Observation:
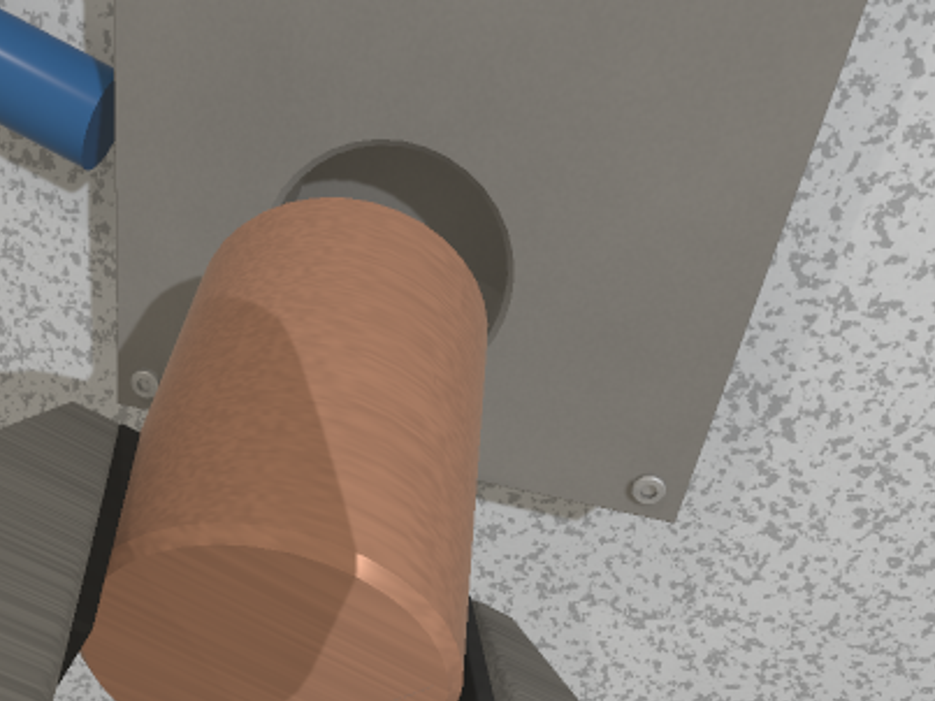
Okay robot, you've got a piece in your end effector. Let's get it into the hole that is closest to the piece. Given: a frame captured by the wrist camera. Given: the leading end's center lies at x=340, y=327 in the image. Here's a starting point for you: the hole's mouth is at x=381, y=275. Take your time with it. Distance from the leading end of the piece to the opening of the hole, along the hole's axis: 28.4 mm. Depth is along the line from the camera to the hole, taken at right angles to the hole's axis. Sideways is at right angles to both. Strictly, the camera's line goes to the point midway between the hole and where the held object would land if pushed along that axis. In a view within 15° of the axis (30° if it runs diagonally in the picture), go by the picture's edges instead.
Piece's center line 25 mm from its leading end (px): x=308, y=464
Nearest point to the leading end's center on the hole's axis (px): x=336, y=352
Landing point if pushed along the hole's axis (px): x=385, y=253
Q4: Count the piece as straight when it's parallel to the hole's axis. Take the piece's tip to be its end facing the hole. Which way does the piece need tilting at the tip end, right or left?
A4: Right
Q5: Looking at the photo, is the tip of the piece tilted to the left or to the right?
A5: To the left.
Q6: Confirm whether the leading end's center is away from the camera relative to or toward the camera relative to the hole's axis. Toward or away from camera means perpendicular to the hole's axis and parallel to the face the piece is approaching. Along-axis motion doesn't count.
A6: Toward
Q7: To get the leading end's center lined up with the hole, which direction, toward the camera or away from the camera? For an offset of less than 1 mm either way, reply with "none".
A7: Away
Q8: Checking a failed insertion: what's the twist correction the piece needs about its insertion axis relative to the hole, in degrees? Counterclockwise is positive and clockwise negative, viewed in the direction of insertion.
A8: 26.8°
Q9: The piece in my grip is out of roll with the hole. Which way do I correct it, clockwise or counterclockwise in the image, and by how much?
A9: Counterclockwise, by 26.8°.
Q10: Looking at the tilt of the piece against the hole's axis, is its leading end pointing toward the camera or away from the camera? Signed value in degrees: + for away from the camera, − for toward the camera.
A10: -9.0
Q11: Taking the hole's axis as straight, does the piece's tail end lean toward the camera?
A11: No
